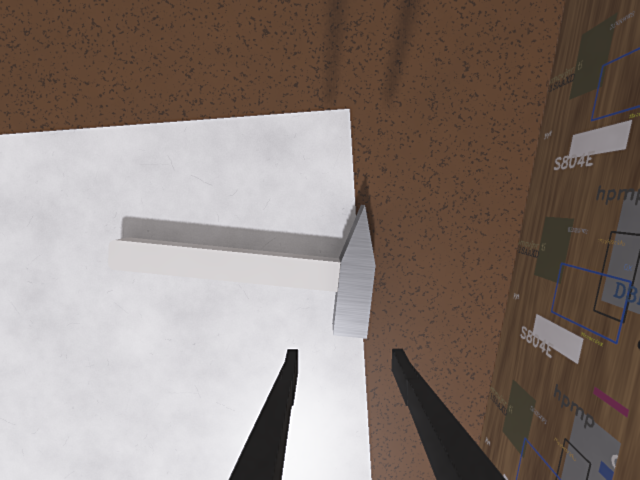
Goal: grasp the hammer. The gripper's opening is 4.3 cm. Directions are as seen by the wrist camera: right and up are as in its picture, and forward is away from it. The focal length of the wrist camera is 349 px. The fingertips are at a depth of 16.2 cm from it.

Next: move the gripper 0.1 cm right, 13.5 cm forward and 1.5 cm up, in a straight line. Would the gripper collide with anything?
No.

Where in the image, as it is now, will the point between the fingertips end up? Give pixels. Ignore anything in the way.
(334, 287)

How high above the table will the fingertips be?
3.7 cm

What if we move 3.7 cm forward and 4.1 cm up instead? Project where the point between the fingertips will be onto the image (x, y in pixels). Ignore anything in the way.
(340, 265)

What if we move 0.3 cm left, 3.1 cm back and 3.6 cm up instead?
(342, 291)
